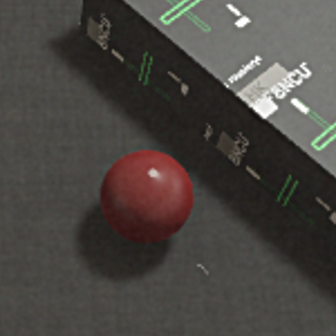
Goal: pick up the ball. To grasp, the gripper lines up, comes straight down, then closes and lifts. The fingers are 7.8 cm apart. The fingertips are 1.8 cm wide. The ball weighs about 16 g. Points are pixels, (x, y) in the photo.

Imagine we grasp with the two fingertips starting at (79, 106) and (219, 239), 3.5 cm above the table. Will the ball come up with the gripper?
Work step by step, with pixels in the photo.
Way in: clear.
The fingers overlap it by 0.2 cm from their tips.
They meet a corner or a slope.
That's too steep for friction to hold.
Answer: No.
